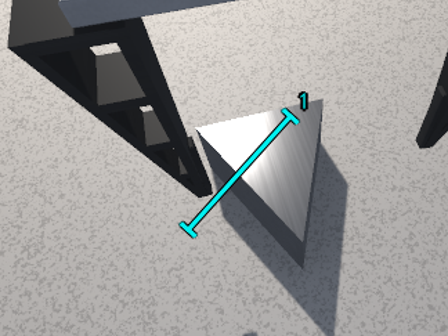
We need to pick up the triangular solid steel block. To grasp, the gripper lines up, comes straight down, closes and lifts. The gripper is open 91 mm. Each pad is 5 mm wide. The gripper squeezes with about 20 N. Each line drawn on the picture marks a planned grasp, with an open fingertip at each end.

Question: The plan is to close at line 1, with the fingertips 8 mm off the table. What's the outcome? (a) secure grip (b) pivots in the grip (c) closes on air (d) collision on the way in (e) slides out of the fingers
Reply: e
